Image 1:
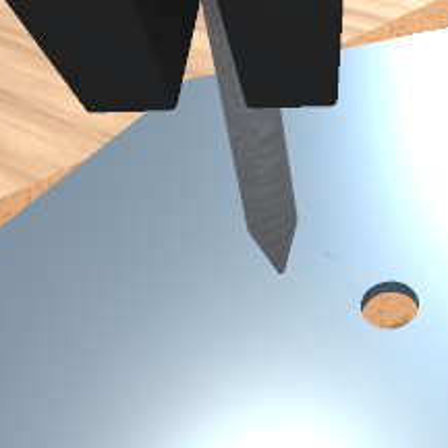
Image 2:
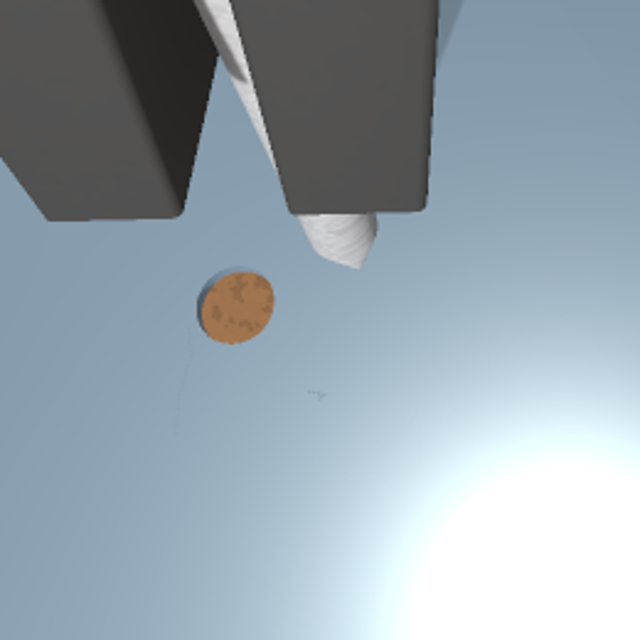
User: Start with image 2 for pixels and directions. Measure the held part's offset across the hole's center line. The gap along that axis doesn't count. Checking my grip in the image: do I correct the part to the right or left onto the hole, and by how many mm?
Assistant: Left, 10.9 mm
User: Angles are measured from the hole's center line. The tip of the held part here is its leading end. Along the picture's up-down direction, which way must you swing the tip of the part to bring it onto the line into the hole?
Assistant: Upward
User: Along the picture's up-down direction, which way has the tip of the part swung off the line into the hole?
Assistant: Downward
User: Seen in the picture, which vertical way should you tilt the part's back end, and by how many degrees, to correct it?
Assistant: Down, 5°
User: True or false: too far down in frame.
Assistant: False
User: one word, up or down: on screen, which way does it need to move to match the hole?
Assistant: down
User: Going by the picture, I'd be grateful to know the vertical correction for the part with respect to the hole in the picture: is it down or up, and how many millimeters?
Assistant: Down, 1.5 mm
